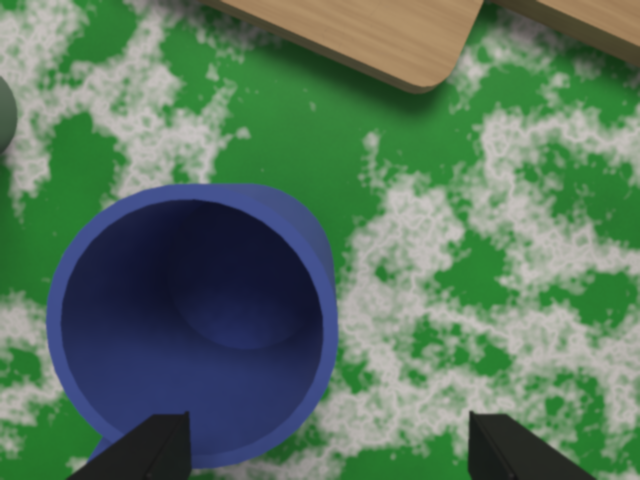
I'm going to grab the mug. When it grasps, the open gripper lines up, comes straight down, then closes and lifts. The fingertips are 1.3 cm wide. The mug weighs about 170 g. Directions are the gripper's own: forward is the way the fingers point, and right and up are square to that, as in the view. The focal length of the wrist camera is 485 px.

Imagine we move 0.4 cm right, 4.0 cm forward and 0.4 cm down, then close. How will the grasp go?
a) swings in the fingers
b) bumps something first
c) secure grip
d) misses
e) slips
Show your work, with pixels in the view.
Open fingertips: (244, 380) and (440, 380)
Their height above the table: 5.7 cm
Way in: clear.
The fingers overlap it by 2.2 cm from their tips.
Width at the pads: 0.9 cm
Once gripped, the pads press on it about 10° from head-on.
Weight: about 170 g
Center of mass: (219, 305), 3.1 cm horizontally from the middle of where it's gripped
The pads can hold that.
Answer: c

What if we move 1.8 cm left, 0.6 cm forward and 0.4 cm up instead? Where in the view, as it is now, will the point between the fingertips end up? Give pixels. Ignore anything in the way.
(241, 405)

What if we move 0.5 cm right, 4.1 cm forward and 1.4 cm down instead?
(346, 411)

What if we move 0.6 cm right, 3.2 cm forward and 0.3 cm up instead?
(351, 366)

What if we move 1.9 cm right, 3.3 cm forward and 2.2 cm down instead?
(398, 453)

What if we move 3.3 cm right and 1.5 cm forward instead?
(473, 406)
